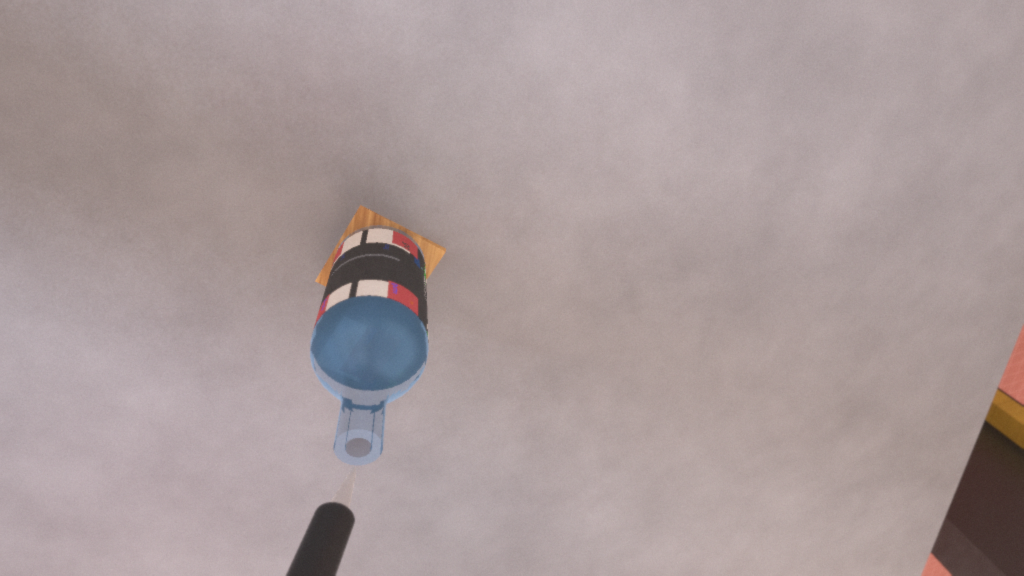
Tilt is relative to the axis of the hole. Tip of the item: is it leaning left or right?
Right.
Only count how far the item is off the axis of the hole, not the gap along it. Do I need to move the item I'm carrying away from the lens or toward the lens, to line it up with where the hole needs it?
I need to move it away from the lens.
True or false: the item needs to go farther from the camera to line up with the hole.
True
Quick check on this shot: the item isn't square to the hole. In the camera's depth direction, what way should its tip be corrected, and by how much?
Toward the camera, 6°
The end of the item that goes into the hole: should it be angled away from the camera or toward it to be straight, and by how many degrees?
Toward the camera, 6°
